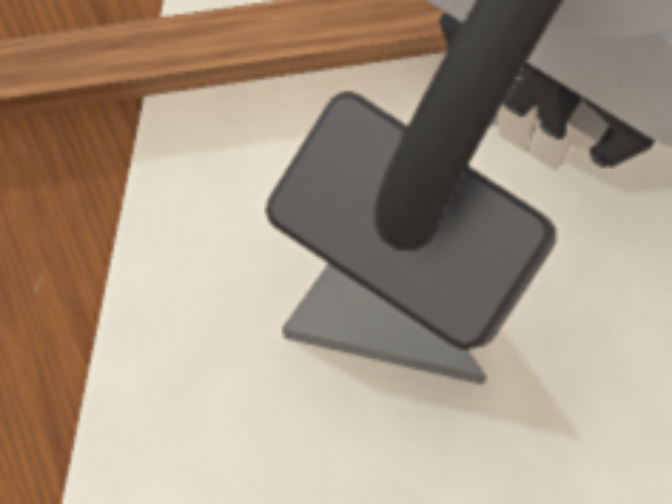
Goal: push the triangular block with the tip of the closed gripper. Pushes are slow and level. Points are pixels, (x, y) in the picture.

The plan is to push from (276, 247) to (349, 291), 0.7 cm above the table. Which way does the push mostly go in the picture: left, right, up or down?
right

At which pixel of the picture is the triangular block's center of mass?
(378, 309)

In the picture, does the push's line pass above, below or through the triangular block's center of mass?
Through it

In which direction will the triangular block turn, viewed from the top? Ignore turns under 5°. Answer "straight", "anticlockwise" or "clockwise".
straight
